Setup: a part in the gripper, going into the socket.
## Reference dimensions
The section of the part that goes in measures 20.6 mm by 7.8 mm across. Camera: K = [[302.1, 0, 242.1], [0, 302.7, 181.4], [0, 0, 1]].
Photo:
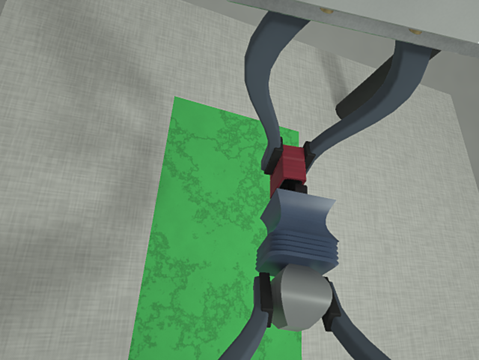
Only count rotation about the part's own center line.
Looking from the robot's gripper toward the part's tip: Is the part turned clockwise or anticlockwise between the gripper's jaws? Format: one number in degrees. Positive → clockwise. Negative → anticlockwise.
8
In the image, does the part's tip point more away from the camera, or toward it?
away
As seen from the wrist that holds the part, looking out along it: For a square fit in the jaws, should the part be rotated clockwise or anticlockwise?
anticlockwise
